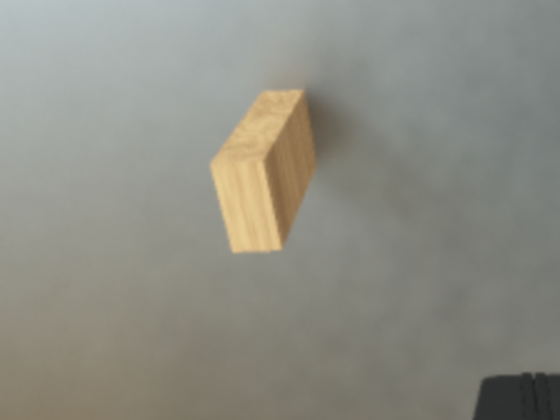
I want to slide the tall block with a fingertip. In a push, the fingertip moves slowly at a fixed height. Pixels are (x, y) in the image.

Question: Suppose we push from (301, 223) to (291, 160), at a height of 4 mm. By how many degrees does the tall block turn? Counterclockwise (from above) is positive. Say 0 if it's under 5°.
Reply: 0

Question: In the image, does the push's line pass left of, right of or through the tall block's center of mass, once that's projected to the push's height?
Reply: Through it

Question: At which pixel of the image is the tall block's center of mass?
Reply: (271, 164)

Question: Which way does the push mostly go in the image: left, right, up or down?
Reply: up
